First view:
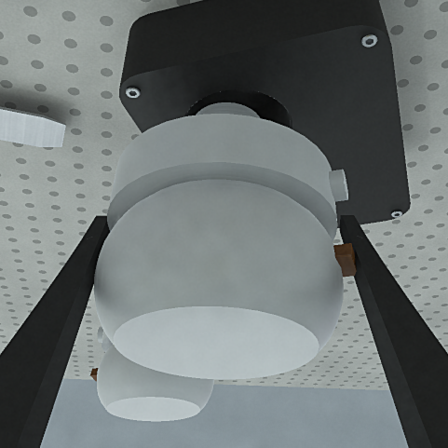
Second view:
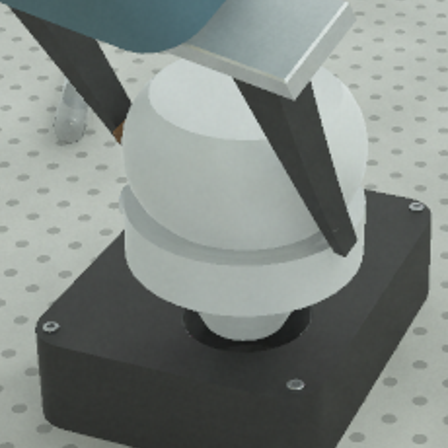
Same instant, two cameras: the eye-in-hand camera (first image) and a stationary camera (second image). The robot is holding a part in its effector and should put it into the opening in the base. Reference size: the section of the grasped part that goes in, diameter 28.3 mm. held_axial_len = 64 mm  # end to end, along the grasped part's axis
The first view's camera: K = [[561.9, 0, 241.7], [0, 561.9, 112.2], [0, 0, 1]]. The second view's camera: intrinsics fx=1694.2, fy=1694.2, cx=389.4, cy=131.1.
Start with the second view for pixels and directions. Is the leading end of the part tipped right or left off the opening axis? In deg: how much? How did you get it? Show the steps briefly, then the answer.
Leading end at (244, 315)
50 mm back along its center line: (245, 143)
If it were straight, that would be at (240, 140)
The difference has a component of 4.9 px right
At about 4.24 px/mm, that's 4.9 / 4.24 = 1.2 mm
Its back end leans asin(1.2 / 50) = 1° that way, so its leading end points left
So: left, 1°

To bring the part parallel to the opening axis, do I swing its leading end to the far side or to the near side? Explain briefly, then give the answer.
Leading end at (244, 315)
50 mm back along its center line: (245, 143)
If it were straight, that would be at (240, 140)
The difference has a component of 3.0 px to the near side
At about 2.01 px/mm, that's 3.0 / 2.01 = 1.5 mm
Its back end leans asin(1.5 / 50) = 2° that way, so its leading end points to the far side
So: near side

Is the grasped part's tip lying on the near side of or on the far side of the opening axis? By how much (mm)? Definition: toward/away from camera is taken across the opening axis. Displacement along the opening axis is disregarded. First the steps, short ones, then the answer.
The second view: leading end at (244, 315), opening at (247, 313)
The first view: leading end at (227, 125), opening at (237, 127)
Let g be the gap along the axis, d the offset away from the second view's camera, and s the offset to the right in the second view
s ≈ -0.6 mm
In the second view it looks -0.5 mm out along the axis: 0.83 g + 0.56 d = -0.5
In the first view it looks -3.0 mm across the axis (right is positive): 0.65 d - 0.76 s = -3.0
Solving: g = 3.0 mm, d = -5.3 mm
So: near side, 5.3 mm
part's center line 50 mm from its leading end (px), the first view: (219, 287)
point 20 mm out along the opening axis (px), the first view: (238, 182)
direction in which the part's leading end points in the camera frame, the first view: [0.02, -0.75, 0.66]
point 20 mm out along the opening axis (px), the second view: (245, 247)
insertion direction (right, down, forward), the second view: [-0.02, 0.88, 0.47]
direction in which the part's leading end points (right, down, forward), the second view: [-0.05, 0.87, 0.49]
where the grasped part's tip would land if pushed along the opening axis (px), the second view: (244, 325)
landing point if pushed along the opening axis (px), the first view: (227, 118)
